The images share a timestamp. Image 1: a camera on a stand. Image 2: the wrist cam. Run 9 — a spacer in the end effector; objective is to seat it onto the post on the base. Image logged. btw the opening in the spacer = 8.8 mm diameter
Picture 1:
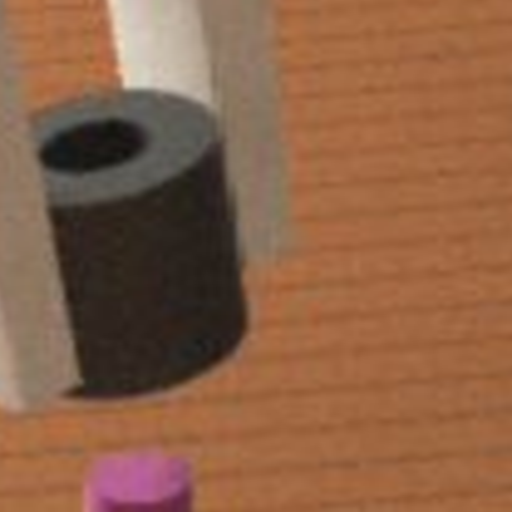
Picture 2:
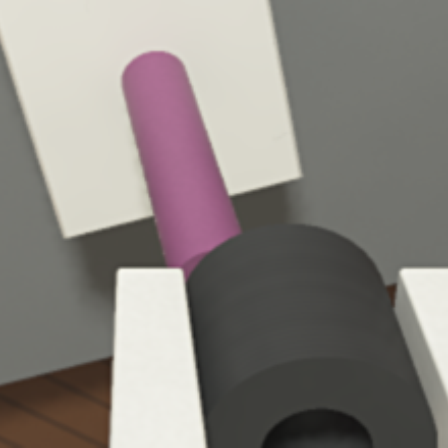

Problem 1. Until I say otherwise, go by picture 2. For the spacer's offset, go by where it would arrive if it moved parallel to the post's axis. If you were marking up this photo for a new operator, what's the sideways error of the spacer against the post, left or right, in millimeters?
Right, 5 mm
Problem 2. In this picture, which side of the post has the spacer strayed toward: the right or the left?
It has strayed toward the right.
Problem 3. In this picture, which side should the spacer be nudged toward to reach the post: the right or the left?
It should be nudged toward the left.
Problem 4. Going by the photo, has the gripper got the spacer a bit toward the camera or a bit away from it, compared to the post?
A bit toward the camera, 3 mm.
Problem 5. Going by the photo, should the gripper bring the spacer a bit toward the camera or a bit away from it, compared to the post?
A bit away from the camera, 3 mm.
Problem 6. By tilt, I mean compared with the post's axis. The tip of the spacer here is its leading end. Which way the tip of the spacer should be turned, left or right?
It should be turned to the left.
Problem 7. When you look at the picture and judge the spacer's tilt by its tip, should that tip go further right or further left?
The tip should go further left.
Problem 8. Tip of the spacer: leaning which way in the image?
Right
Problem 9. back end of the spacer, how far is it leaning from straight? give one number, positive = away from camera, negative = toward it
-7°
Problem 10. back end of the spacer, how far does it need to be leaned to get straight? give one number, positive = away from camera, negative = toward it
+7°
